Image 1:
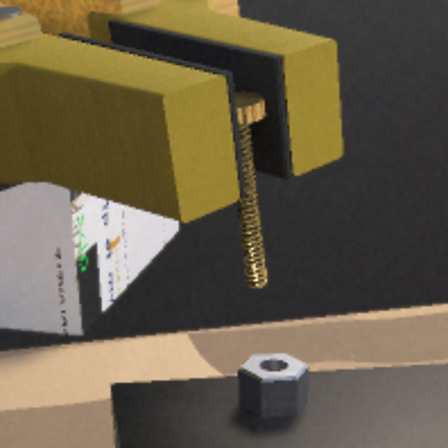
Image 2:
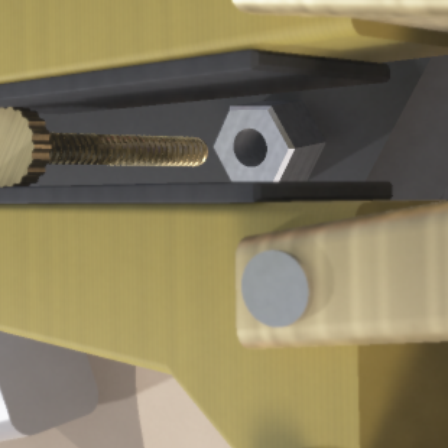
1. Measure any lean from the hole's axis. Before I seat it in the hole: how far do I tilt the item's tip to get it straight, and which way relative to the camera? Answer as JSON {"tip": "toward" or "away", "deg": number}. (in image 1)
{"tip": "toward", "deg": 5.7}

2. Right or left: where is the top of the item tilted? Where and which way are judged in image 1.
left

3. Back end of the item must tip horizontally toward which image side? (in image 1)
Right

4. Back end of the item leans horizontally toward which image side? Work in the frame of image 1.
Left

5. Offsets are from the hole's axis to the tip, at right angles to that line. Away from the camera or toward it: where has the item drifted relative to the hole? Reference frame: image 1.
Away from it

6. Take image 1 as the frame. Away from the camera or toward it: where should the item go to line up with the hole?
Toward it

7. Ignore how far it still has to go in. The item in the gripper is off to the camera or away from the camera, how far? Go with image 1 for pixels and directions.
Away from the camera, 1.1 mm.

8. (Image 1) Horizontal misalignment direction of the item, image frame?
left
